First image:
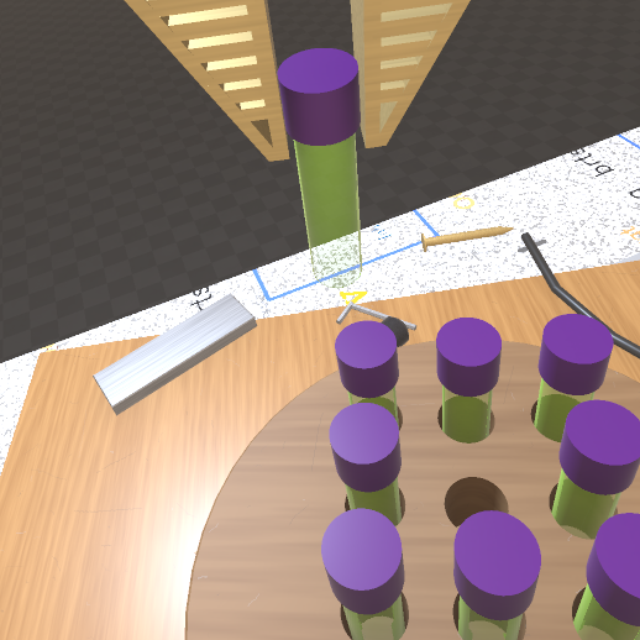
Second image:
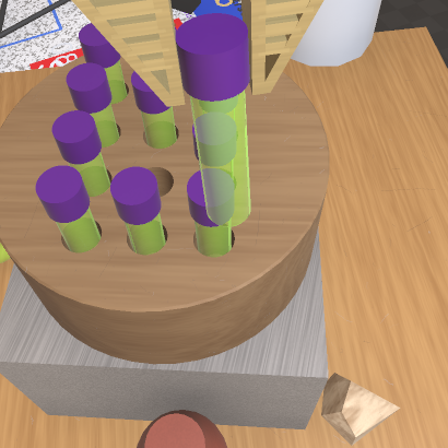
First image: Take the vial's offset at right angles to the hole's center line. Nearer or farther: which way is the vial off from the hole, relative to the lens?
Farther
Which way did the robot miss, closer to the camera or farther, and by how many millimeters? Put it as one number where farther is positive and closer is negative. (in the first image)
+36.1 mm
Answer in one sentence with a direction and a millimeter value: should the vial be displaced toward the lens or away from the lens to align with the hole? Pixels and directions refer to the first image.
It should be displaced 36.1 mm toward the lens.
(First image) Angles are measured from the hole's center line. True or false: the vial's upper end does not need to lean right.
true
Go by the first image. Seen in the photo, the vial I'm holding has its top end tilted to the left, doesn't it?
No
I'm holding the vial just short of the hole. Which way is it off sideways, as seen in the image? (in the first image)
Left.
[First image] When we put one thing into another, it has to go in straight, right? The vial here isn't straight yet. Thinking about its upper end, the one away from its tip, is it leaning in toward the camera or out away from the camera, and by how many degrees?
In toward the camera, 6 degrees.
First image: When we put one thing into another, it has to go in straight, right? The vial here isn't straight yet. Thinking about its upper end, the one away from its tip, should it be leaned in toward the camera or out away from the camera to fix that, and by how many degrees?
Out away from the camera, 6 degrees.
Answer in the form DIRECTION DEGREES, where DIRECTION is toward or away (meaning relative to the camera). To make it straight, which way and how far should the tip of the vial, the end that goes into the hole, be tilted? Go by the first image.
toward 6
